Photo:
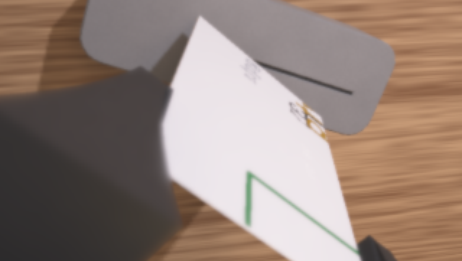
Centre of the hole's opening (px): (285, 72)
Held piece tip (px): (262, 70)
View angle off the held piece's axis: 21°
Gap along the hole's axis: 9.1 mm
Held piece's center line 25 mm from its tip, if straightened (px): (276, 91)
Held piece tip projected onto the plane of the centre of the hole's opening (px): (258, 63)
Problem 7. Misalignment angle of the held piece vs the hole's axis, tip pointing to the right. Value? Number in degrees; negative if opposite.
8
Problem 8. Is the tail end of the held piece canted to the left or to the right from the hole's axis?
Left
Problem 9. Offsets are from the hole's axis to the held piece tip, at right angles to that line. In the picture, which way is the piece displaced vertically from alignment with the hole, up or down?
Up
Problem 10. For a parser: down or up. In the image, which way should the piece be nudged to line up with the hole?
down
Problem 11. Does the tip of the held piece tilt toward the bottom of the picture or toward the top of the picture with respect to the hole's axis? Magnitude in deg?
6° up
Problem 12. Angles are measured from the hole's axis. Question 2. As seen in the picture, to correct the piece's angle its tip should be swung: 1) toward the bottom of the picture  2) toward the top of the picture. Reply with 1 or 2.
1
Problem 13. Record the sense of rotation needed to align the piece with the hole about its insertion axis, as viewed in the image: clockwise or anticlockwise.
anticlockwise
